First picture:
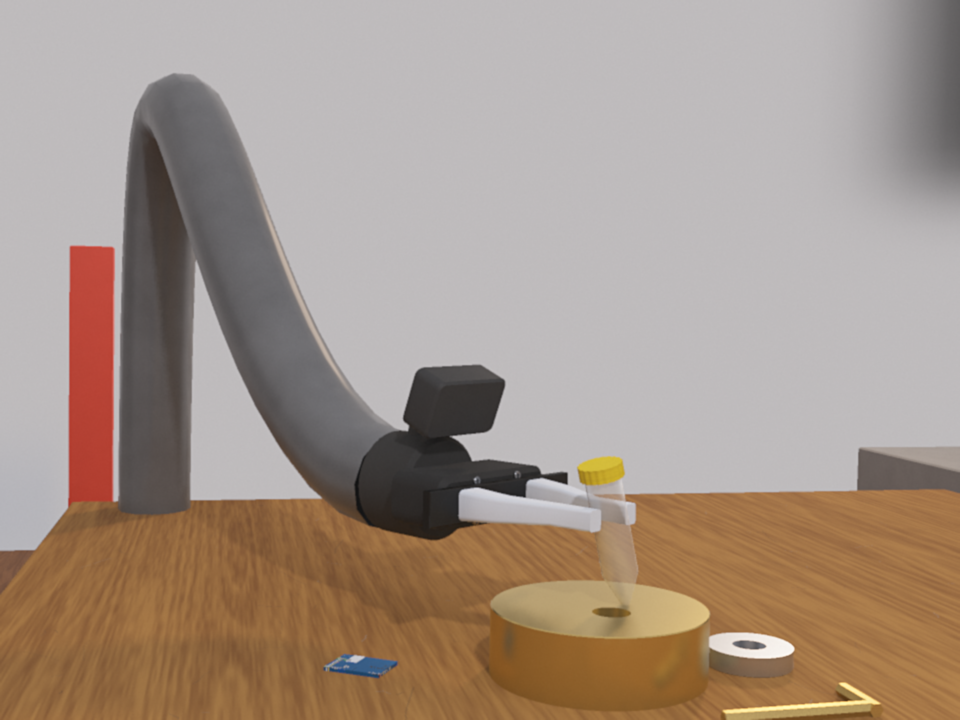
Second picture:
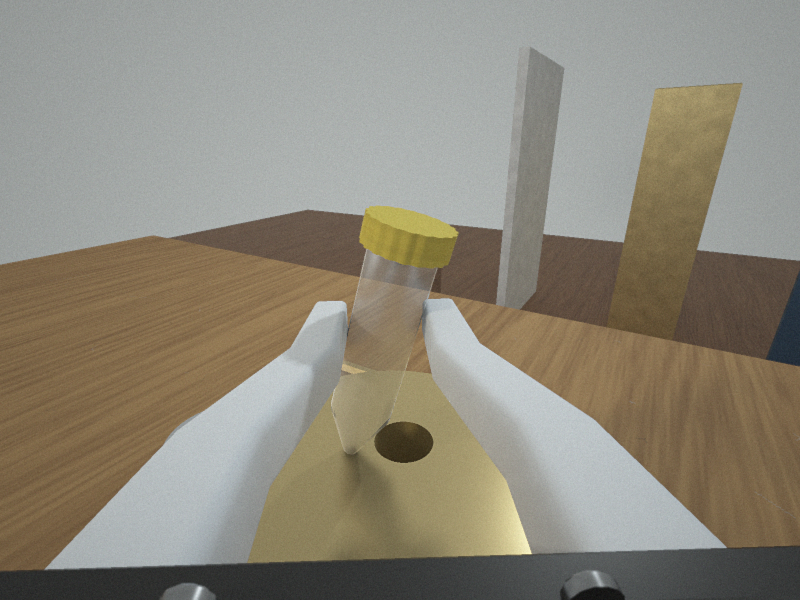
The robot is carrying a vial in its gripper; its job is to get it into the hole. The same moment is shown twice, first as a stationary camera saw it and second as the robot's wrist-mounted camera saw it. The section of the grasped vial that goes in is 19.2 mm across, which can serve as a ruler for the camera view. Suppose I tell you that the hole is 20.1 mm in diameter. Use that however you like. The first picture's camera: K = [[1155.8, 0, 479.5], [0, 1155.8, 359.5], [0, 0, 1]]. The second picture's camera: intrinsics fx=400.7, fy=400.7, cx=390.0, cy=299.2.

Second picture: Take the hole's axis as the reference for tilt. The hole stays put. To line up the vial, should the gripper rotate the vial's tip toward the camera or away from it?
Rotate the tip 4° toward the camera.

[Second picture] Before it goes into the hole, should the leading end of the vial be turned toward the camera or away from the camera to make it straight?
toward

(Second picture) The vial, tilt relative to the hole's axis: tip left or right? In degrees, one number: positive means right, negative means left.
-14

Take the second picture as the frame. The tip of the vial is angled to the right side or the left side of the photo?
It is angled to the left side.

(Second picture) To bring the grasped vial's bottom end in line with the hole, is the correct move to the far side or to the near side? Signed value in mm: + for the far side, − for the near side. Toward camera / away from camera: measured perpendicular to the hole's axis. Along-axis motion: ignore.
+3.4

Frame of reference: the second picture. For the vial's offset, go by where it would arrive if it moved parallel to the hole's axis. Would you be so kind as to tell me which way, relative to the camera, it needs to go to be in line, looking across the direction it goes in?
Away from the camera
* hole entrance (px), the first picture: [611, 612]
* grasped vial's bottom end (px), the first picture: [625, 603]
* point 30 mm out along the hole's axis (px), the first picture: [613, 554]
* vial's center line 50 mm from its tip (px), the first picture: [609, 515]
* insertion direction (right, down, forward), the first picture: [-0.02, 1.00, 0.05]
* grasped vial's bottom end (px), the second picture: [350, 448]
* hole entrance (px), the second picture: [403, 440]
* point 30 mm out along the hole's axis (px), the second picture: [403, 364]
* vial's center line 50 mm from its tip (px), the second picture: [385, 318]
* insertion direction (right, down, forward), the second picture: [0.01, 0.93, 0.37]
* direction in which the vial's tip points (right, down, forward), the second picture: [-0.24, 0.88, 0.41]
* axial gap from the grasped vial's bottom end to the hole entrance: 0.8 mm
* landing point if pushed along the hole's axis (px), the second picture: [350, 450]
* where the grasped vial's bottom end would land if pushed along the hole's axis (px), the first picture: [625, 604]

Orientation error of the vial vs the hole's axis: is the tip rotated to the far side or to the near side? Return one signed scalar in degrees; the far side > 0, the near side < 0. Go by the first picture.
+10
